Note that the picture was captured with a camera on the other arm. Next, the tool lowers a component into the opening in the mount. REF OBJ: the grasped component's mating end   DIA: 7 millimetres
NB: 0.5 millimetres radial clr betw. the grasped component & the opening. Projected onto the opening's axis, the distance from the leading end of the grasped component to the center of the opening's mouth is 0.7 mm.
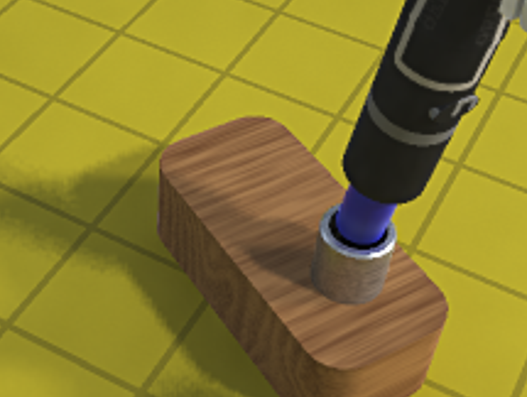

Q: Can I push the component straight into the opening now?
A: Not yet. Tilt the component's tail end 7° to the left and 6° away from the viewer, pivoting on its lower end. Then guide it straight in.
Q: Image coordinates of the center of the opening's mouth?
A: (358, 227)
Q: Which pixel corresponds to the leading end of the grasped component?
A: (359, 224)
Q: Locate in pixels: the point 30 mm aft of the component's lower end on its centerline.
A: (426, 79)
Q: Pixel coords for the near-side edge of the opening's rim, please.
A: (353, 247)
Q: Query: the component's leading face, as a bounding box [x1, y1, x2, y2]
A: [335, 204, 383, 245]
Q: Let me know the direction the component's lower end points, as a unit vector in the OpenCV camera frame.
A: [-0.13, 0.59, 0.79]
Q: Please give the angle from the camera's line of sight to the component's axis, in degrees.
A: 39°
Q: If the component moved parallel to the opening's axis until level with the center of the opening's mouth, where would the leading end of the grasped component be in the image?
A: (358, 227)
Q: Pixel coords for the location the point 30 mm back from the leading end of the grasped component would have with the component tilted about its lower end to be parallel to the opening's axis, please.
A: (400, 54)
